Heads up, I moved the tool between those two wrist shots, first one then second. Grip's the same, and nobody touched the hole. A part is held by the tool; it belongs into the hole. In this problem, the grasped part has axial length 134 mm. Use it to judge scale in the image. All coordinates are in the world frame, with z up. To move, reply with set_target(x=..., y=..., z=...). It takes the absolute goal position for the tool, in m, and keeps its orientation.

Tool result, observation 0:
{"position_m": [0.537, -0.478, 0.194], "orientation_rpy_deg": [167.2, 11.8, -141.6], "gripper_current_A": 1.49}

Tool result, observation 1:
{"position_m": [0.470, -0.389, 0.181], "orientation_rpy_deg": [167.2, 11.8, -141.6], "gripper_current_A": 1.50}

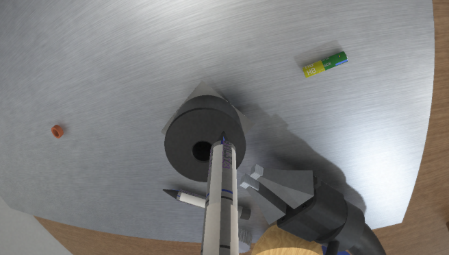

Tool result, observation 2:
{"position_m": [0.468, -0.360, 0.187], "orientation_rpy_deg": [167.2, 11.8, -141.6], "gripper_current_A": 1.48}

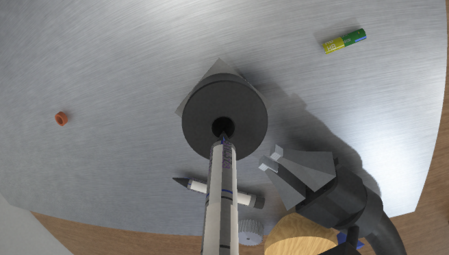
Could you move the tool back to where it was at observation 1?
set_target(x=0.470, y=-0.389, z=0.181)
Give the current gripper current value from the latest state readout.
1.48 A
